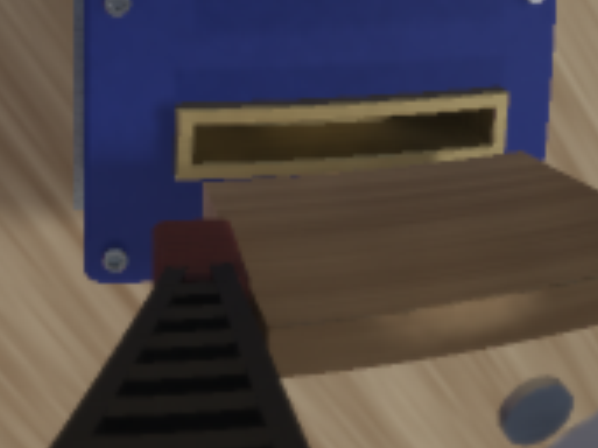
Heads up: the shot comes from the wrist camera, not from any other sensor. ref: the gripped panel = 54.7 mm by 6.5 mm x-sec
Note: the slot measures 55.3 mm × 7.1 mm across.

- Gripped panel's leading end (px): (369, 188)
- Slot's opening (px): (350, 138)
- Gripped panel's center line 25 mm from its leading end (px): (421, 236)
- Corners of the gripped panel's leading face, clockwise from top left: (202, 182), (521, 150), (519, 186), (203, 220)
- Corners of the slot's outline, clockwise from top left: (194, 125), (494, 108), (491, 145), (193, 164)
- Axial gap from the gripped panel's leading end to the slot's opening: 13.8 mm
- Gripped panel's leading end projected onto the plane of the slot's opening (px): (347, 162)
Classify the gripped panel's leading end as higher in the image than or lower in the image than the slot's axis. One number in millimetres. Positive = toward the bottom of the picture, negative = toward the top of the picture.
4.4
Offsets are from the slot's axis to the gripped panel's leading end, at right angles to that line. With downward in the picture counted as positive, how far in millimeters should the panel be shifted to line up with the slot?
-4.4 mm
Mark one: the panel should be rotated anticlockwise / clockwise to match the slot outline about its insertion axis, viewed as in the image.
clockwise
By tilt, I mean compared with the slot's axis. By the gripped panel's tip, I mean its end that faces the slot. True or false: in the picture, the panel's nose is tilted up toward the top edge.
False
